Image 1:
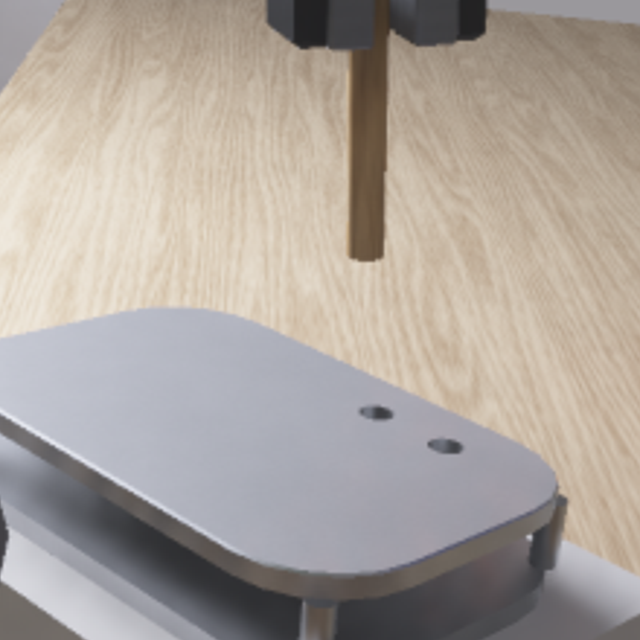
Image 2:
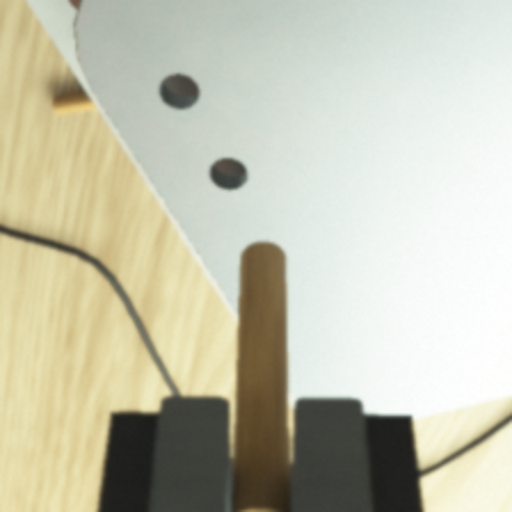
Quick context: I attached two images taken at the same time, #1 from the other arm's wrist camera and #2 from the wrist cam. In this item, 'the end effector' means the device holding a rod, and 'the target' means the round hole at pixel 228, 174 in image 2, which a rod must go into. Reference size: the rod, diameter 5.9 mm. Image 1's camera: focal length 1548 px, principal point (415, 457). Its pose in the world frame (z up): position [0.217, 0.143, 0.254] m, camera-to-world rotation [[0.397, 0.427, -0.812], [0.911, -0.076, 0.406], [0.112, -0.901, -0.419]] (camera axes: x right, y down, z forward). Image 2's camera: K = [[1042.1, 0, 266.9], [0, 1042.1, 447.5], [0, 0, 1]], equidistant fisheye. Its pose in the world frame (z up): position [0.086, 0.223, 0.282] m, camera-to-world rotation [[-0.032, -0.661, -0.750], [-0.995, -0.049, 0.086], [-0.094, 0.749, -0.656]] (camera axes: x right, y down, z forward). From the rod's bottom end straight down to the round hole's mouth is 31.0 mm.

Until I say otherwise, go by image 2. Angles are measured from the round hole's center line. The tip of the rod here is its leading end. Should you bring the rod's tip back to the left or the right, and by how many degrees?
The right, 5.1°
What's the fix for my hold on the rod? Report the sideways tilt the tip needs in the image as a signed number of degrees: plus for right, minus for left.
5.1°
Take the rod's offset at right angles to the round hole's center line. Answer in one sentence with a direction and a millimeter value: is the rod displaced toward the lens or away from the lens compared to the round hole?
It is displaced 9.5 mm toward the lens.
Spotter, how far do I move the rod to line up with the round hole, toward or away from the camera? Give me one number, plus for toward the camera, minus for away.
-9.5 mm
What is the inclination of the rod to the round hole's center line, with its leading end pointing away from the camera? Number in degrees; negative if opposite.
1.0
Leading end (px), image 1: (365, 255)
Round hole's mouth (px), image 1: (376, 413)
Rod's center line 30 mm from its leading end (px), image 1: (368, 61)
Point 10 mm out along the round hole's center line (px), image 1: (382, 358)
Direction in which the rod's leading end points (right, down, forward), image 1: [-0.03, 0.89, 0.45]
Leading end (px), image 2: (263, 259)
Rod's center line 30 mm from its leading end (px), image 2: (261, 439)
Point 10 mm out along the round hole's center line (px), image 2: (220, 211)
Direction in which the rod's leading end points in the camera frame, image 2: [0.00, -0.75, 0.66]
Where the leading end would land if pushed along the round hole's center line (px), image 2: (283, 130)
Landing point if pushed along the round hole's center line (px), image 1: (346, 436)
